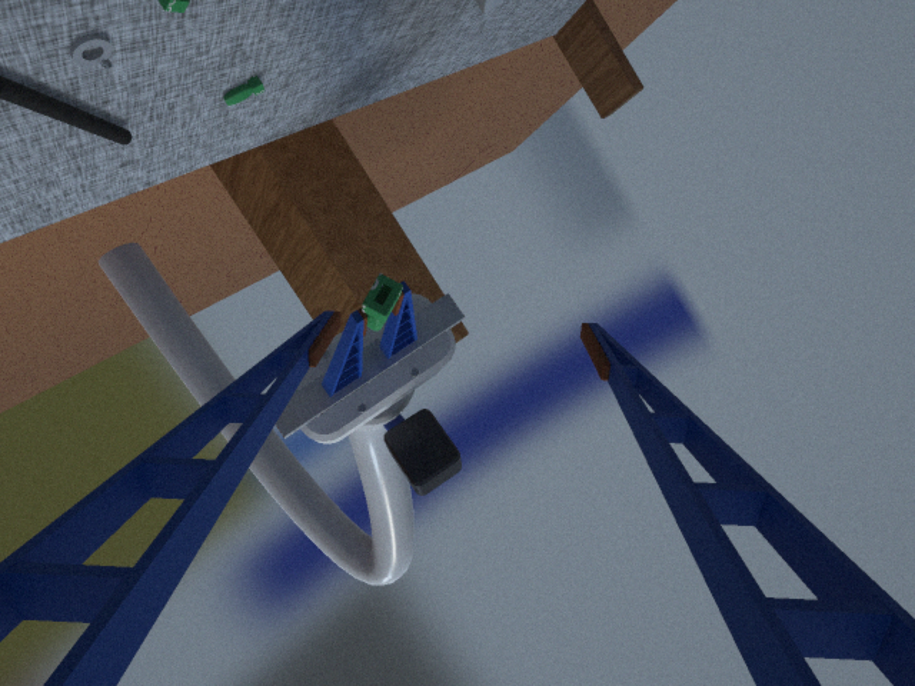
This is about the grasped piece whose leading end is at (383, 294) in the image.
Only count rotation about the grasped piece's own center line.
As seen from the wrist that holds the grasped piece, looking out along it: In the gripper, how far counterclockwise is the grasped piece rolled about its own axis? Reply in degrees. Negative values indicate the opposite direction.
-28

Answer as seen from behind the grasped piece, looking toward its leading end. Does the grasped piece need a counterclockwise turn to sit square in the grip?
Yes

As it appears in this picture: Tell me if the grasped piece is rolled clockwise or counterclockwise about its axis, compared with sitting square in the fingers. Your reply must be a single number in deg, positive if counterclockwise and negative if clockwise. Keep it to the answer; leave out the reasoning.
+28

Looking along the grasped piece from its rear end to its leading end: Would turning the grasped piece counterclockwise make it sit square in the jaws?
Yes
